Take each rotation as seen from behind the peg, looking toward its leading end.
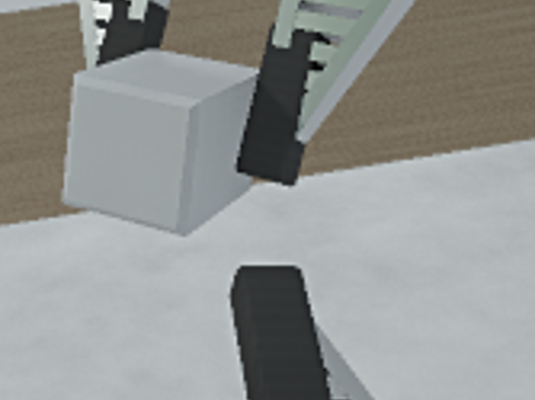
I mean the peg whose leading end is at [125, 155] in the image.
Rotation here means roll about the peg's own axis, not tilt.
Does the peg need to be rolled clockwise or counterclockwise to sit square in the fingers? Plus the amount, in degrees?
0 degrees
